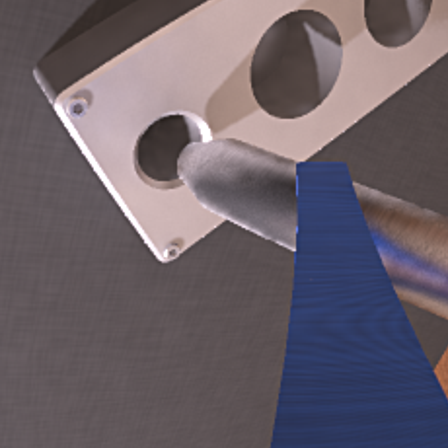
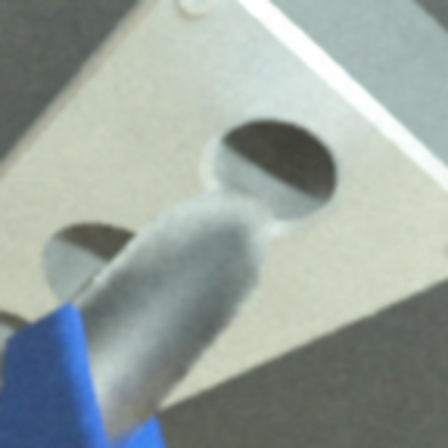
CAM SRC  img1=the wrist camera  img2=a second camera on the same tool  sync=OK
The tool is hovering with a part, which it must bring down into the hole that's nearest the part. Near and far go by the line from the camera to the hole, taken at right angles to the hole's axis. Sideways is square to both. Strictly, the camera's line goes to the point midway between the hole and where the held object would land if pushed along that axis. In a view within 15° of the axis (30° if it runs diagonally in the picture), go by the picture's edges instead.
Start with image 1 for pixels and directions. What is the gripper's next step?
Tilt the part's tail end 15 degrees toward the bottom of the picture and 12 degrees toward the viewer, pivoting on its tip. Shift the part 1.5 mm toward the bottom of the picture and 1.3 mm toward the viewer. Then guide it straight in.
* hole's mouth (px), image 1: (173, 151)
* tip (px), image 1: (191, 161)
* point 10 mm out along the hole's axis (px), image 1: (187, 164)
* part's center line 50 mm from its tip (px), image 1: (331, 220)
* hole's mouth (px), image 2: (270, 178)
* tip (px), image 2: (246, 209)
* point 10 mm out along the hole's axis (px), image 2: (254, 212)
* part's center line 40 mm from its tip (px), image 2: (108, 363)
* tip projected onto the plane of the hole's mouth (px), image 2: (260, 180)
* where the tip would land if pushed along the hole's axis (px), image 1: (178, 150)

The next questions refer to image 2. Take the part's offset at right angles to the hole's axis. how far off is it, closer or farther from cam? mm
farther, 1.2 mm

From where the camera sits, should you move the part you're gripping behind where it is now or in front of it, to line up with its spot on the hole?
In front
